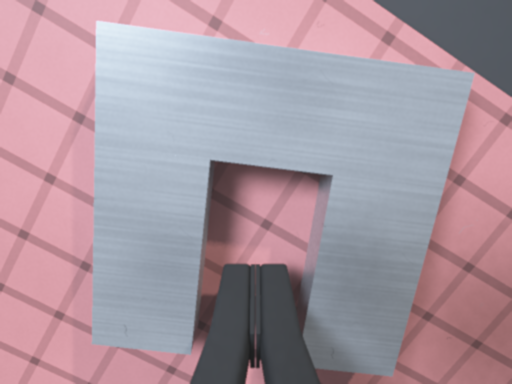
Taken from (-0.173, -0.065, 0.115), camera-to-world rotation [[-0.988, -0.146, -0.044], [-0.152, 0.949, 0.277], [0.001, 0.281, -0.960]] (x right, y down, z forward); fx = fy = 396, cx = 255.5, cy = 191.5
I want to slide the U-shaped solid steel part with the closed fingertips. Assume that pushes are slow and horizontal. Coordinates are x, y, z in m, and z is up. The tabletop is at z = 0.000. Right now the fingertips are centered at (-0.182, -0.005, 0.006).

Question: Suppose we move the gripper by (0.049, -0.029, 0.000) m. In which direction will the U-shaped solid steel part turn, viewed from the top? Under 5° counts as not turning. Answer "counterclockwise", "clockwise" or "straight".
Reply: clockwise

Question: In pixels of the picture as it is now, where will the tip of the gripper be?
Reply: (98, 165)

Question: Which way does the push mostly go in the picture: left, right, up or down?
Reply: left

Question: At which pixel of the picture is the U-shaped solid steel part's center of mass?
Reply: (265, 197)

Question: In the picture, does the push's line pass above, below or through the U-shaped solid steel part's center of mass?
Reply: Below it
